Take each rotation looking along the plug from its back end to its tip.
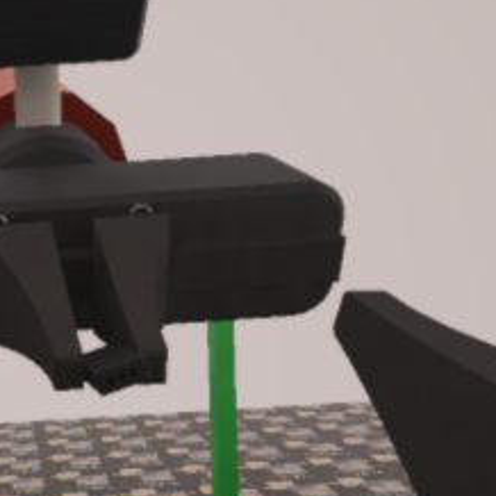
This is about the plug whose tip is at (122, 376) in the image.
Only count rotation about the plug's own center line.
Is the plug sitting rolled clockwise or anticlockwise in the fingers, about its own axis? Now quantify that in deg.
16 degrees clockwise

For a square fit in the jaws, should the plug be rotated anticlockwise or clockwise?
Anticlockwise
